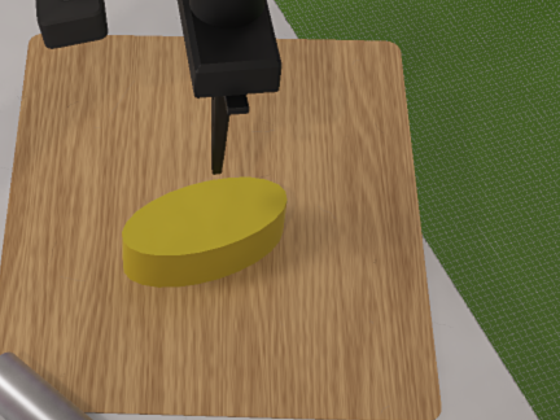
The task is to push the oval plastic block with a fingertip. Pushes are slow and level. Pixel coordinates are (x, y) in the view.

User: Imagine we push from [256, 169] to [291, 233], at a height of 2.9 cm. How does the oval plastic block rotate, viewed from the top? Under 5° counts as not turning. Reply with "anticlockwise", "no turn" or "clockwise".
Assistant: clockwise
